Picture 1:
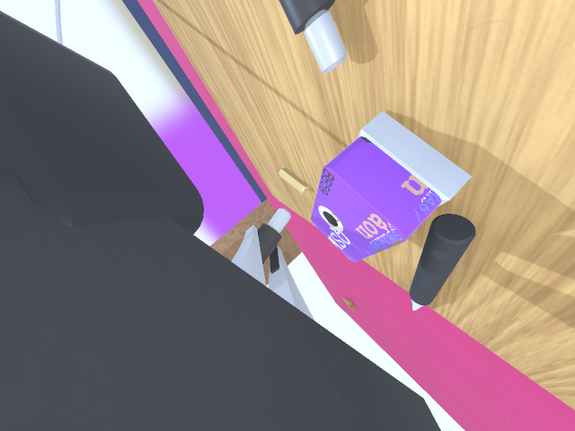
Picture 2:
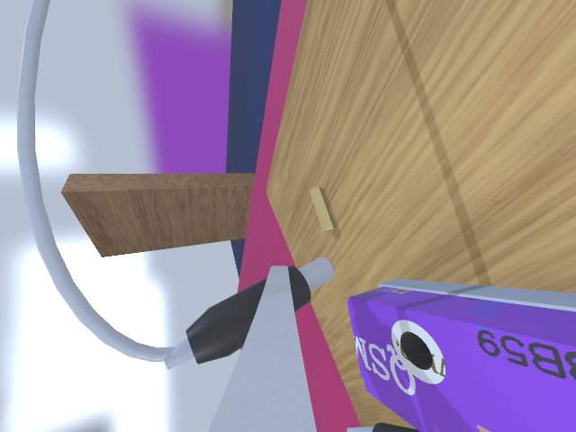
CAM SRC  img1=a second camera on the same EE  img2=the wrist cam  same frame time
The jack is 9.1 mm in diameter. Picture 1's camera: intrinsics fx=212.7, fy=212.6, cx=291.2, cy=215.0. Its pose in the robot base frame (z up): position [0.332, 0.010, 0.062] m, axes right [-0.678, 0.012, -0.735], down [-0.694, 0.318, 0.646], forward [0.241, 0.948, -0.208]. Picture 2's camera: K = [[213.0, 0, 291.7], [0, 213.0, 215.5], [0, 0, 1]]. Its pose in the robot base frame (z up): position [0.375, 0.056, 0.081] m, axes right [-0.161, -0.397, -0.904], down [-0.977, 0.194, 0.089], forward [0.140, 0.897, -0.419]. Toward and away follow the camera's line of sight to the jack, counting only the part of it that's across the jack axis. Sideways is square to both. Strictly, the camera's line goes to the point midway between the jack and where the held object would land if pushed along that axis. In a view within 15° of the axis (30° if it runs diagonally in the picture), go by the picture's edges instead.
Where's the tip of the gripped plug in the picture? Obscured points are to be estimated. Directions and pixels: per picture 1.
[286, 211]
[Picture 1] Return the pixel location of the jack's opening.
[330, 218]
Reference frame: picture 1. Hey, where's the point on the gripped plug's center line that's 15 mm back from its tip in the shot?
[270, 232]
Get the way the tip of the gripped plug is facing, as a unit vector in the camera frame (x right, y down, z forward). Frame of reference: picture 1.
[0.55, -0.77, 0.32]
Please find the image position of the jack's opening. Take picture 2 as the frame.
[415, 350]
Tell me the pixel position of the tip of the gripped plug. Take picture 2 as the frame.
[328, 266]
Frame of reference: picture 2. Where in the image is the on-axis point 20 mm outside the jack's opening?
[357, 381]
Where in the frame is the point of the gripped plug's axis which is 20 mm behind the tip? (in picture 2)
[283, 292]
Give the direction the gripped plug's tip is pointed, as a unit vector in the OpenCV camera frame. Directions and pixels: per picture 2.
[0.81, -0.31, 0.50]
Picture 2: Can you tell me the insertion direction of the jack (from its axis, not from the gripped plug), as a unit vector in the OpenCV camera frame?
[0.90, -0.09, 0.42]
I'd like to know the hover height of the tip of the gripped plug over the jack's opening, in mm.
7.1
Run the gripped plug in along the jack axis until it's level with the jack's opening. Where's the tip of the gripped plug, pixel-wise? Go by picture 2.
[343, 262]
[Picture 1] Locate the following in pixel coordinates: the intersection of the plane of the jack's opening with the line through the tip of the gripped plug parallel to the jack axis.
[295, 203]
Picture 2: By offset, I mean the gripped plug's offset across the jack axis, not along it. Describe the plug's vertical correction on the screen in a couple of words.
Move it down
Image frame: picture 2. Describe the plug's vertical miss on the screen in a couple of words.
Too far up
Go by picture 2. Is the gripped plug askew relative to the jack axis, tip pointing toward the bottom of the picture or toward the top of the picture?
up
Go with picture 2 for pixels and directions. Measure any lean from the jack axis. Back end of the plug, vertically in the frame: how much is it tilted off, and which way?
14.5°, down
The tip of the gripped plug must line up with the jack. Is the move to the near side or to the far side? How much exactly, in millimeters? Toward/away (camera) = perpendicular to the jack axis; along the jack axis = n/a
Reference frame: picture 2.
14.5 mm to the near side
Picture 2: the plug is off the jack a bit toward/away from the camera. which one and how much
away, 14.5 mm
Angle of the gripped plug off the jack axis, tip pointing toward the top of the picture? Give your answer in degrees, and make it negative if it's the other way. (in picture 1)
12.9
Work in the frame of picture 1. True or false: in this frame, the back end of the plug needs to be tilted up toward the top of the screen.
True
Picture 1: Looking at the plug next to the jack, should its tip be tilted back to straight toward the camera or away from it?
Its tip should be tilted back toward the camera.
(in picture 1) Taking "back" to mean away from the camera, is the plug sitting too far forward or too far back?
too far back
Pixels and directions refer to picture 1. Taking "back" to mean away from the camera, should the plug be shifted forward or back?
forward
